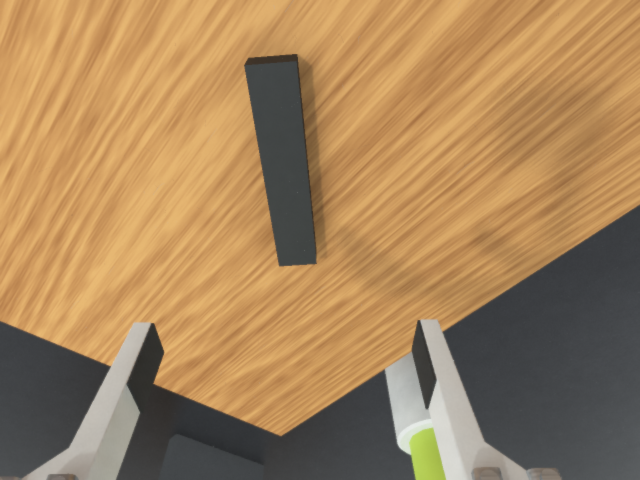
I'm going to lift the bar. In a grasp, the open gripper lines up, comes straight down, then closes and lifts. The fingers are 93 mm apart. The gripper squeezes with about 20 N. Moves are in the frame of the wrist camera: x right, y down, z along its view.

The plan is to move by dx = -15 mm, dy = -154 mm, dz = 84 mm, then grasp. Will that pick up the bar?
No
